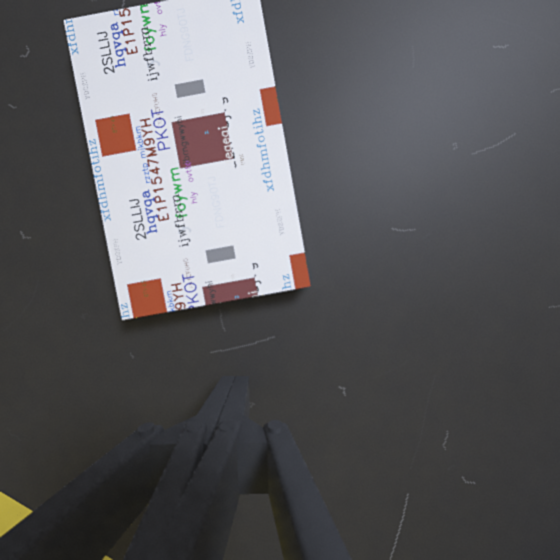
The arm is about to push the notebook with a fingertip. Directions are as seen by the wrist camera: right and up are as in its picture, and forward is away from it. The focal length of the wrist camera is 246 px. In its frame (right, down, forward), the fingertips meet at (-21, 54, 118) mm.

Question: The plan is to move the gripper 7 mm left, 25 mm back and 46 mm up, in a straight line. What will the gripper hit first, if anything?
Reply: Nothing
